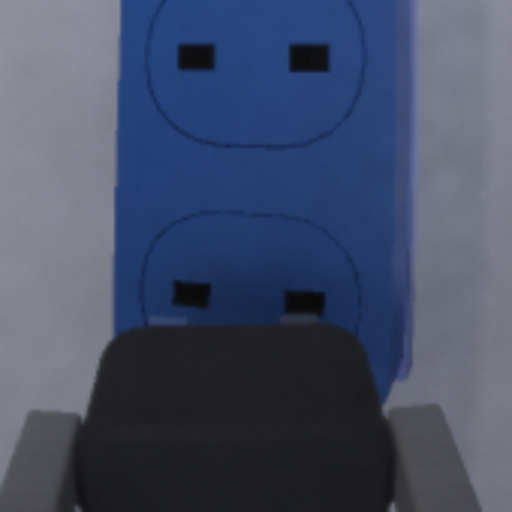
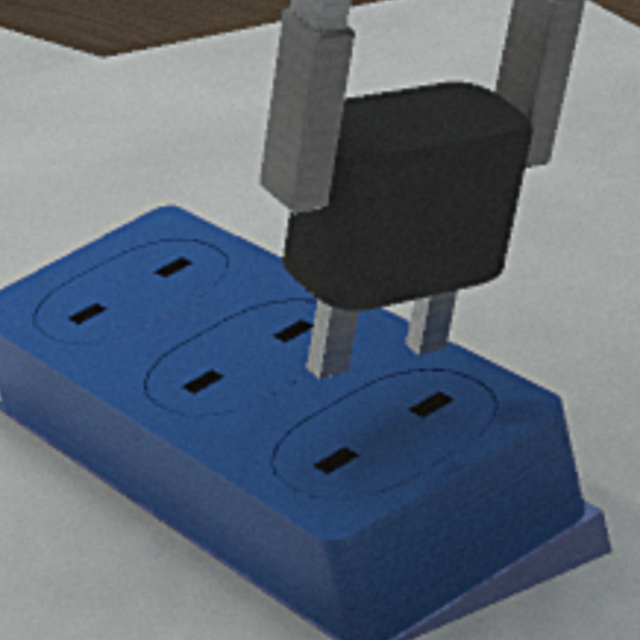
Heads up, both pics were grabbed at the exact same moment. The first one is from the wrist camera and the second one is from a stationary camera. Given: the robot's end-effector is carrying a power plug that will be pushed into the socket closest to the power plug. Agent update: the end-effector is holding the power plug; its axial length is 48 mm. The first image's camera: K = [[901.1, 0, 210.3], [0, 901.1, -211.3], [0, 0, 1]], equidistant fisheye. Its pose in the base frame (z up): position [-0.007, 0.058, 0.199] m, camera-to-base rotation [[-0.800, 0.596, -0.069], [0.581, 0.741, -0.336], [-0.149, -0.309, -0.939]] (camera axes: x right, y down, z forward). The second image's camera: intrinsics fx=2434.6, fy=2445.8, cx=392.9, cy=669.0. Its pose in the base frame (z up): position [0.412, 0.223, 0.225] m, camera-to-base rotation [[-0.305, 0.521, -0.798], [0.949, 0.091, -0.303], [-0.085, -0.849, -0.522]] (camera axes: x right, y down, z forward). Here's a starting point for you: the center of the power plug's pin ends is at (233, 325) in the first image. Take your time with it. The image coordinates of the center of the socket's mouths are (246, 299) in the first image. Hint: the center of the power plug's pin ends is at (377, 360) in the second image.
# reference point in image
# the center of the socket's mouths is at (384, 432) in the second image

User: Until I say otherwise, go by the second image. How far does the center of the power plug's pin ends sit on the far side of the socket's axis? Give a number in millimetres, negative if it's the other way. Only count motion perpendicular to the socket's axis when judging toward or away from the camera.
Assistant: 0.0

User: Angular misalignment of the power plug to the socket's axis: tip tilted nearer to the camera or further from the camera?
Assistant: Further

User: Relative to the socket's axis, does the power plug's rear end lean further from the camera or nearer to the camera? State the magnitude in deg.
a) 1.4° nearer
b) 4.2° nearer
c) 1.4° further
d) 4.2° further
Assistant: b
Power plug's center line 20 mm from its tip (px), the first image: (234, 385)
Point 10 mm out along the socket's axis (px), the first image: (231, 312)
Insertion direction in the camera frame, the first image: [0.31, 0.30, 0.90]
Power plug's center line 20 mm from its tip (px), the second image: (394, 262)
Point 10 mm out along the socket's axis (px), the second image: (371, 386)
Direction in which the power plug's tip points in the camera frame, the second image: [-0.16, 0.78, 0.61]
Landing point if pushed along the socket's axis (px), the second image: (395, 429)
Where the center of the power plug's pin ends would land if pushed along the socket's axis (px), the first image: (256, 305)

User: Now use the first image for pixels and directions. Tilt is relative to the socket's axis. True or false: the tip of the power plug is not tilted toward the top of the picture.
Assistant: False

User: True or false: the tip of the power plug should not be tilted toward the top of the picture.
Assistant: True

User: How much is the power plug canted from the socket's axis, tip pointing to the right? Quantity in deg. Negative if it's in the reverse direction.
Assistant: -16.8

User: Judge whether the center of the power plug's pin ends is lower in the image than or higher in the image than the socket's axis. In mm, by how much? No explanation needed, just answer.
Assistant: 1.0 mm lower
